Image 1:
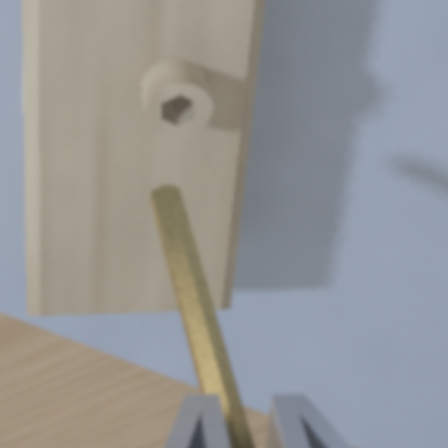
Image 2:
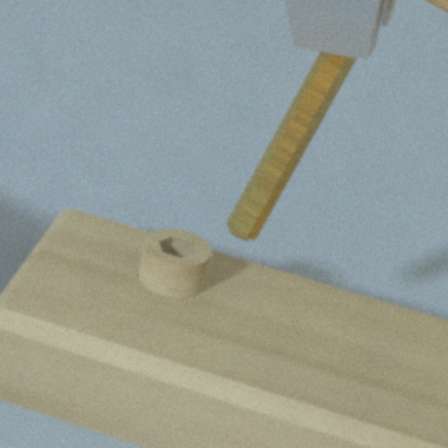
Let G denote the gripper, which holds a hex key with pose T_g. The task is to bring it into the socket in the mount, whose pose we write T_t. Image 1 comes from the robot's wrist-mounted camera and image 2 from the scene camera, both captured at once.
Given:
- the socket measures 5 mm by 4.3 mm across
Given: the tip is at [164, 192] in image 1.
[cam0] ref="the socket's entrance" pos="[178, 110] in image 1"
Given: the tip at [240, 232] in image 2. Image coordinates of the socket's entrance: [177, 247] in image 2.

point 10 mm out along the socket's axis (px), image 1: [190, 164]
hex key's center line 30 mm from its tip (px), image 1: [232, 436]
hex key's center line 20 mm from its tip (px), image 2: [313, 100]
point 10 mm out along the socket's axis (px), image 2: [189, 179]
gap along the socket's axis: 6 mm
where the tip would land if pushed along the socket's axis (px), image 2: [232, 273]
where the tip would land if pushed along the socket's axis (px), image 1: [158, 159]
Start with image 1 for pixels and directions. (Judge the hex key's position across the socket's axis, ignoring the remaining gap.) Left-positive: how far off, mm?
4 mm
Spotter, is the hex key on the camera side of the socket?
No
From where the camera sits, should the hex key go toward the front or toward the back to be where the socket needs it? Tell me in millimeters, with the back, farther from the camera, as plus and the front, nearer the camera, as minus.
-7 mm
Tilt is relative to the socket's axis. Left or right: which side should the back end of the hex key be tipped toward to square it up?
Left
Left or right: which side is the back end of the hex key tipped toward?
Right
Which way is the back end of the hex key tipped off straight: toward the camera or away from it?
The back end is tipped away from the camera.
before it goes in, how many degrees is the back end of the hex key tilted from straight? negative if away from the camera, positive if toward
-16.2°
